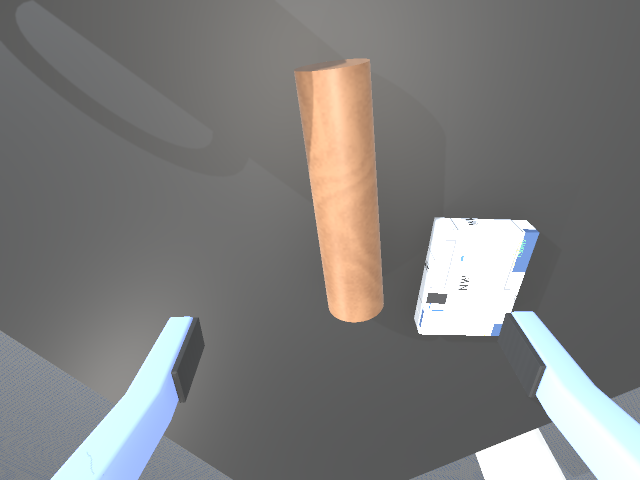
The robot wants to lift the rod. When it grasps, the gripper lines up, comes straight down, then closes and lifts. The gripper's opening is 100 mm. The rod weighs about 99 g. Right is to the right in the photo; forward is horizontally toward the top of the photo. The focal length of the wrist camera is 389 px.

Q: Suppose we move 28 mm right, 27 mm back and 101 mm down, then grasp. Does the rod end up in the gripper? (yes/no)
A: no

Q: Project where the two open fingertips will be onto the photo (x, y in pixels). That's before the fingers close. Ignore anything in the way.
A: (299, 246) and (467, 244)

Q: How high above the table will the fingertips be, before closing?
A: 27 mm
